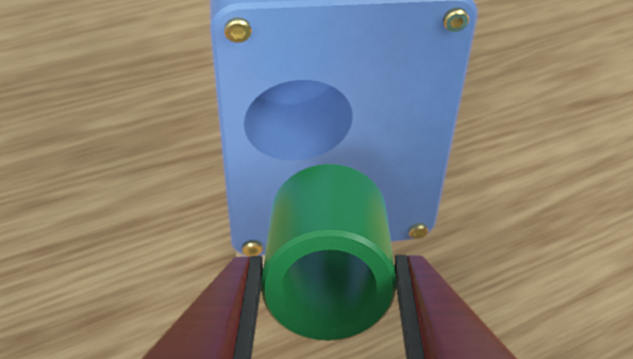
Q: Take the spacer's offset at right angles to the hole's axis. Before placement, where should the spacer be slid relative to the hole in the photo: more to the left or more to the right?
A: It should be slid more to the left.

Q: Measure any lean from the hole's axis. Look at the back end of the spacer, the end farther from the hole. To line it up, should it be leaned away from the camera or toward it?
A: Away

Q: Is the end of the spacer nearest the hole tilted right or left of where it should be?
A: right

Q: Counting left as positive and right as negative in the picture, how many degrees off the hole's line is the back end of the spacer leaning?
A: 5.5°

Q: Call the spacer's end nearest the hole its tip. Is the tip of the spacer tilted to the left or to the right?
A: The tip is tilted to the right.

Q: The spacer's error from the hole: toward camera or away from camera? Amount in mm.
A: Away from camera, 3.9 mm.
